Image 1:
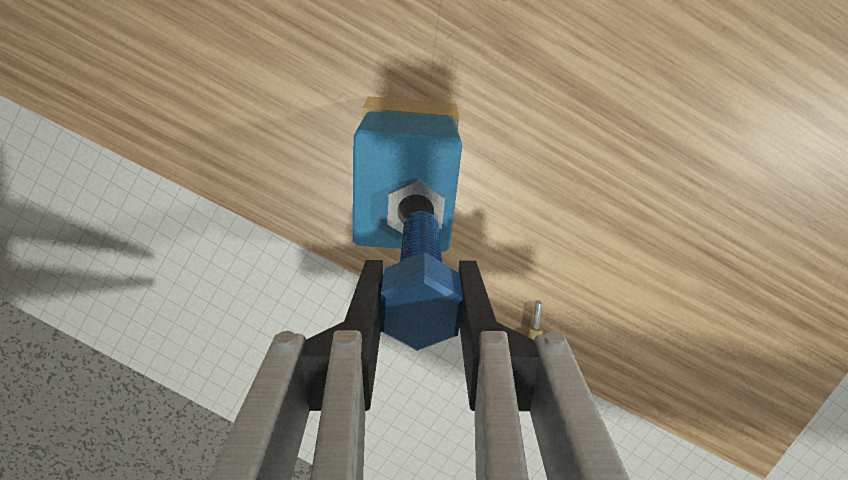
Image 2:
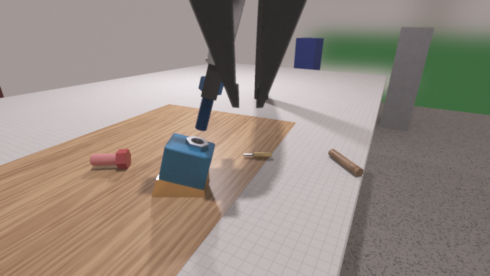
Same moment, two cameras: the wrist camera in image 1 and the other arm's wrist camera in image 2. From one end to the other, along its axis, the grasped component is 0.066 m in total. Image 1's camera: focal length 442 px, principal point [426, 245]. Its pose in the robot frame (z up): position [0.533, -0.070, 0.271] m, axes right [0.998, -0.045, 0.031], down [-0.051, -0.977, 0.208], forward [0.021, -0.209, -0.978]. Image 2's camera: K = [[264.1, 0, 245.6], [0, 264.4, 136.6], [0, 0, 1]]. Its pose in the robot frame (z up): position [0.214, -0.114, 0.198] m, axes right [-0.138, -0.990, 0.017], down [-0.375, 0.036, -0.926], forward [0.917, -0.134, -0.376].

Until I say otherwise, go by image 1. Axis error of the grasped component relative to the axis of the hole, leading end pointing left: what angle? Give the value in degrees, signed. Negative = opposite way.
0.0

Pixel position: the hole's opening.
[415, 211]

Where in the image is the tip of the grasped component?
[421, 227]

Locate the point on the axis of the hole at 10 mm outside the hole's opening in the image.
[415, 220]

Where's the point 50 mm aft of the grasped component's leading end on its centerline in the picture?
[420, 289]

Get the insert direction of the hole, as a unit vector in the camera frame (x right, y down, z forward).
[-0.01, -0.46, 0.89]

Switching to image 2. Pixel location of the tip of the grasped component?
[200, 128]

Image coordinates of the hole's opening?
[197, 141]

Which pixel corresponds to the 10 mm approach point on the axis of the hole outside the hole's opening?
[199, 134]

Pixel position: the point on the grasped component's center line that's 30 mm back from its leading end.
[206, 106]

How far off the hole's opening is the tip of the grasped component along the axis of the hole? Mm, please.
16.6 mm

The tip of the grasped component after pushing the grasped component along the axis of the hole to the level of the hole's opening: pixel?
[197, 140]

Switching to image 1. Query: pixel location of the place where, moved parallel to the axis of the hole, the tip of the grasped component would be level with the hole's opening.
[421, 212]
